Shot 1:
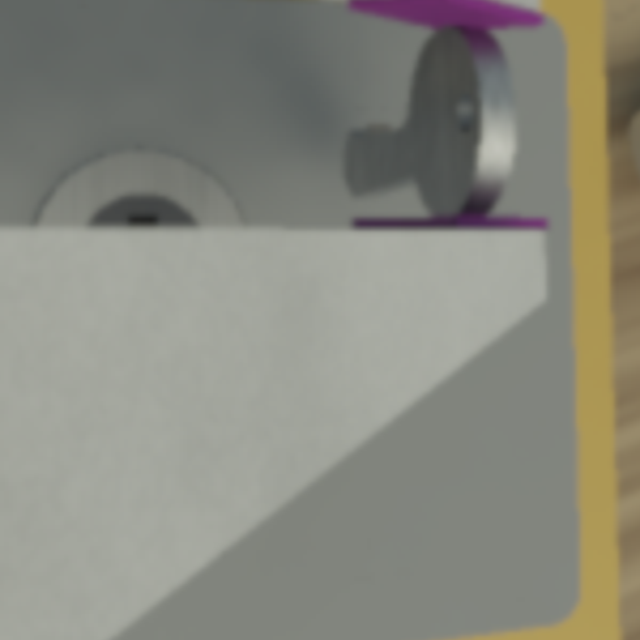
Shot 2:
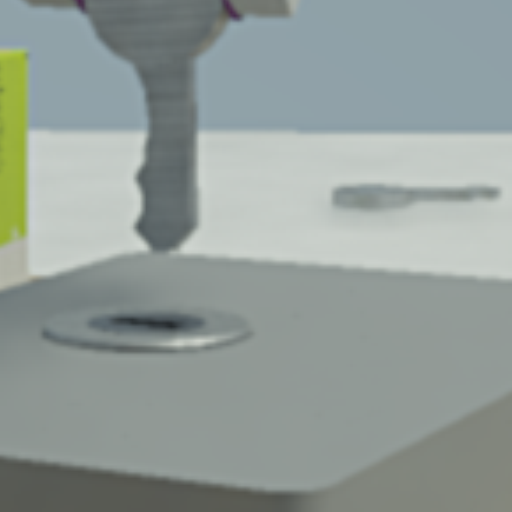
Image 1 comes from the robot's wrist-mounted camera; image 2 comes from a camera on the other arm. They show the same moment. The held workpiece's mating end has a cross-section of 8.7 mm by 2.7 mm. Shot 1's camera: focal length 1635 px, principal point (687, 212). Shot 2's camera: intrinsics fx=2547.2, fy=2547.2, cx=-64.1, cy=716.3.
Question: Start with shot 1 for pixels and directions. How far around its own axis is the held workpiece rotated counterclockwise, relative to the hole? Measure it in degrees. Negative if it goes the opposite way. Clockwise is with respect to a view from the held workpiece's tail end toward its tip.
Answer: 0.0

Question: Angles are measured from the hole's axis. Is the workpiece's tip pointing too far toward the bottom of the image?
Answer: Yes

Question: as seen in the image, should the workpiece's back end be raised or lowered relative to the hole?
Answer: it should be lowered.

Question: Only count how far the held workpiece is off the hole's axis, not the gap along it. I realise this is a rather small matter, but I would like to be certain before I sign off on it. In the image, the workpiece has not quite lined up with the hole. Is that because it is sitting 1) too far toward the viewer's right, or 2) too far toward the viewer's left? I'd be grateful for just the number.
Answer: 1

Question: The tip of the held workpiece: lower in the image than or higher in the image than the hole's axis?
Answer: higher

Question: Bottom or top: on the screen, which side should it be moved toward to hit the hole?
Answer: bottom
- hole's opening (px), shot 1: (143, 254)
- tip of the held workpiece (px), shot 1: (353, 166)
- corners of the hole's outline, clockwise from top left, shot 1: (127, 215), (157, 214), (158, 293), (129, 294)
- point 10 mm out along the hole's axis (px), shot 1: (157, 252)
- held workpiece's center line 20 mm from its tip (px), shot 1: (412, 142)
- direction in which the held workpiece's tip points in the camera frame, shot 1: [-0.51, 0.11, 0.85]
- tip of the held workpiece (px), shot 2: (165, 250)
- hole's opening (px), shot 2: (146, 323)
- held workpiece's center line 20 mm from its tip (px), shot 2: (161, 93)
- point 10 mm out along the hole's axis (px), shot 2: (147, 240)
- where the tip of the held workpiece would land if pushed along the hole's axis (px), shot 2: (165, 285)
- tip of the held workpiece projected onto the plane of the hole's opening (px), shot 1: (343, 169)

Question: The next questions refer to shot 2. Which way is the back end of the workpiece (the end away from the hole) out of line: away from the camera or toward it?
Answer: Away from the camera

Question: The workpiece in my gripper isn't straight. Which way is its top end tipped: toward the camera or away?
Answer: Away from the camera.
